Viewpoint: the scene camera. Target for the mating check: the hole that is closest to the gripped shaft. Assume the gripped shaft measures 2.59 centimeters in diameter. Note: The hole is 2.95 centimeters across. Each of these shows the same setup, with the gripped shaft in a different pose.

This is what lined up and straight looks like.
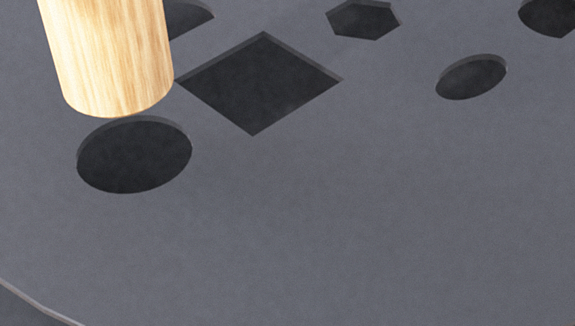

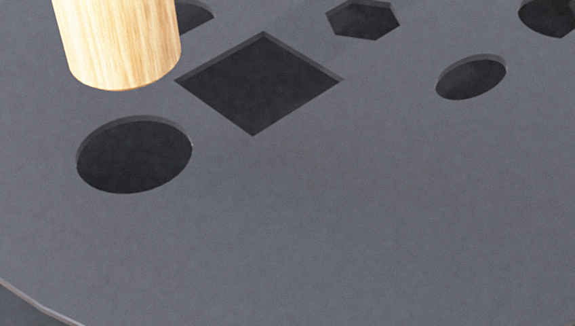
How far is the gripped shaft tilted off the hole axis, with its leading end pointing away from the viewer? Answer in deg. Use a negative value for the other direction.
0
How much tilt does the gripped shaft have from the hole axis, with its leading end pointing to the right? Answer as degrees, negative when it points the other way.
0
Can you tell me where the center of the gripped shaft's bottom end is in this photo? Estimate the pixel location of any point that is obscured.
(126, 61)
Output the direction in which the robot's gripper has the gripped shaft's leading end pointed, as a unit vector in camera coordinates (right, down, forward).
[0.04, 0.73, 0.68]

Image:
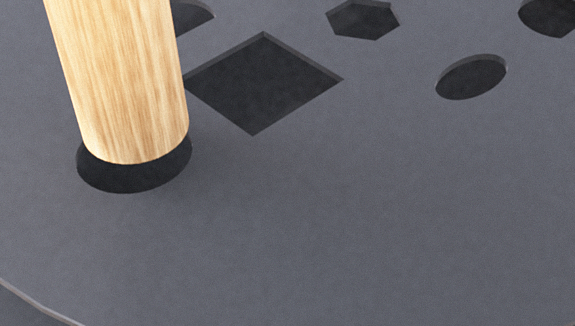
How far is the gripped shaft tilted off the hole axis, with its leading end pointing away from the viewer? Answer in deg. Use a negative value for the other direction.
1
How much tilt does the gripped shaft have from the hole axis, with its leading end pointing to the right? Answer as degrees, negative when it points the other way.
1
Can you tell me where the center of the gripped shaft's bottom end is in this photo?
(137, 132)
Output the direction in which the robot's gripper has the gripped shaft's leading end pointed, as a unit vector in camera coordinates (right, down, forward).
[0.04, 0.71, 0.70]

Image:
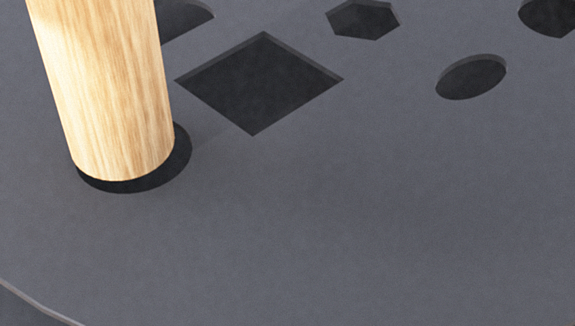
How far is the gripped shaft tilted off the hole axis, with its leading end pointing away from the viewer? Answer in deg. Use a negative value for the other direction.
6
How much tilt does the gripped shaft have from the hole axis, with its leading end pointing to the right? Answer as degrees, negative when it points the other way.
0
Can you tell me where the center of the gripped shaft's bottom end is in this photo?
(123, 146)
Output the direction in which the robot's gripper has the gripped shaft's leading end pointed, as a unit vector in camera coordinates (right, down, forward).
[0.01, 0.66, 0.75]

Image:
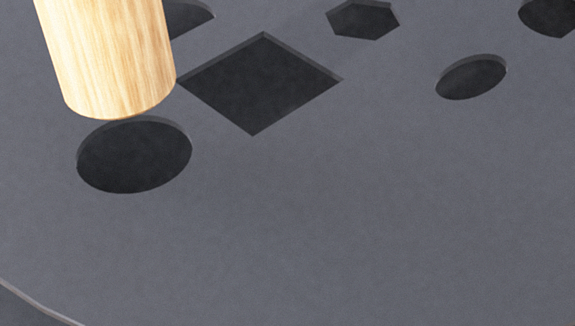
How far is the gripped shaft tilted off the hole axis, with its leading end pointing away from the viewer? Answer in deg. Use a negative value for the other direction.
-2
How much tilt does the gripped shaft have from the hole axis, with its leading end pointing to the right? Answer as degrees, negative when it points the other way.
2
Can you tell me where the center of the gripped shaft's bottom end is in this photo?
(121, 90)
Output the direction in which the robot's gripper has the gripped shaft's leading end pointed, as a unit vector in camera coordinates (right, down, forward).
[0.08, 0.75, 0.66]

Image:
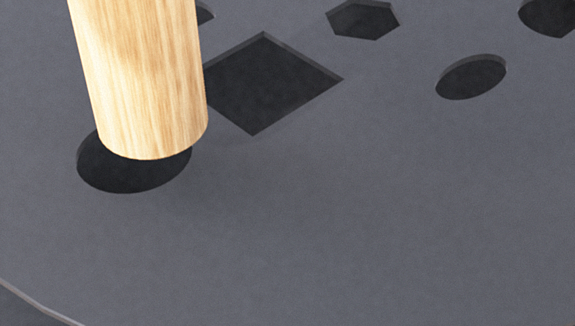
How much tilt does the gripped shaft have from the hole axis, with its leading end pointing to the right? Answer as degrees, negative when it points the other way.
-1
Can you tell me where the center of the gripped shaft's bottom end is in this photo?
(154, 128)
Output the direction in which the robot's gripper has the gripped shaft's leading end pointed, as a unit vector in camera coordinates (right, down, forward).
[0.03, 0.73, 0.68]

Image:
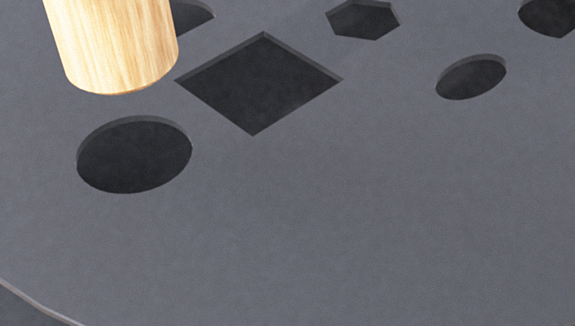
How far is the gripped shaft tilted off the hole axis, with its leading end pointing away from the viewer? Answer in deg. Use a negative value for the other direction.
-2
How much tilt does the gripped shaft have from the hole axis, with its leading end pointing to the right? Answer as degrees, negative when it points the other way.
2
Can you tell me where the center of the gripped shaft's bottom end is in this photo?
(124, 66)
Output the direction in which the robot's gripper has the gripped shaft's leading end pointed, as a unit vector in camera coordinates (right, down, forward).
[0.09, 0.75, 0.66]

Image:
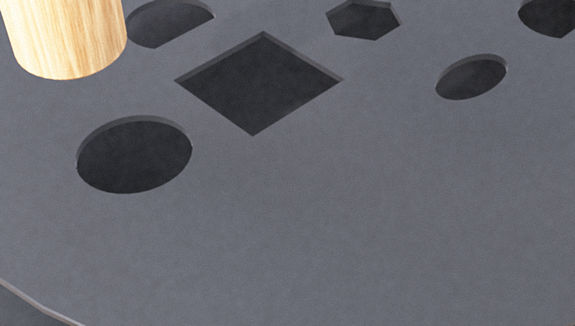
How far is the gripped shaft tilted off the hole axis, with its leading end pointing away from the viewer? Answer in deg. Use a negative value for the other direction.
5
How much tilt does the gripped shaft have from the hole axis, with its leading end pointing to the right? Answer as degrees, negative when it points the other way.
-1
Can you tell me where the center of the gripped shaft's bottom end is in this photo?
(72, 48)
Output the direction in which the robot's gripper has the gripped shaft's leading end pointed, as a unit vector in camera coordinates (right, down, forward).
[0.00, 0.67, 0.74]
